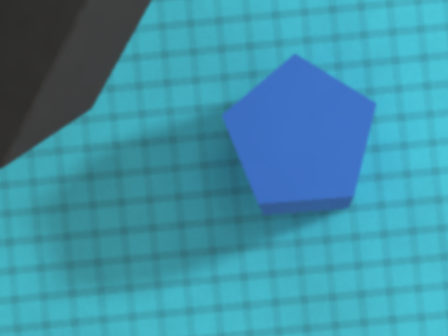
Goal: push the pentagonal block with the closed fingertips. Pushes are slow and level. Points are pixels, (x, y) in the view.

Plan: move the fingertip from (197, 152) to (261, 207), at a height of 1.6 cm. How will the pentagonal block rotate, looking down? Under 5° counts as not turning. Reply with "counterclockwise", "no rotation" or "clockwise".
counterclockwise
